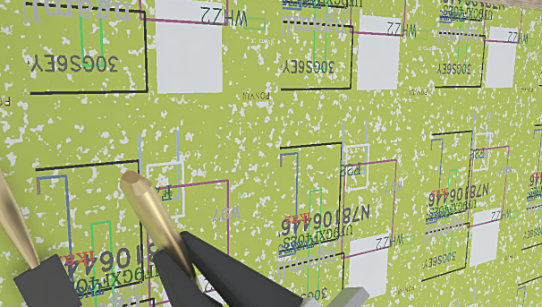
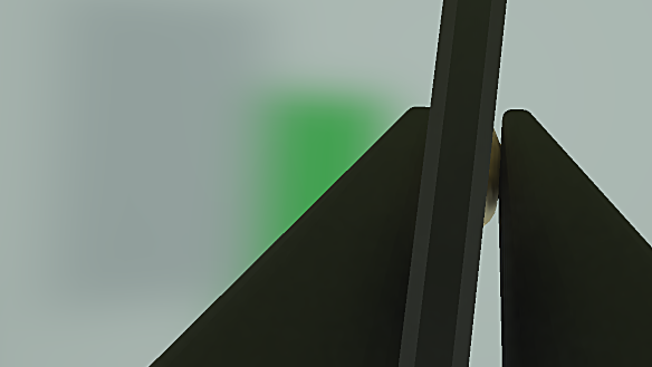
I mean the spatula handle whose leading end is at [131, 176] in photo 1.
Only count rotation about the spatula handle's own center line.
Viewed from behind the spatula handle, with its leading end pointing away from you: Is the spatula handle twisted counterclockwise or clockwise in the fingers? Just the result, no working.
Clockwise
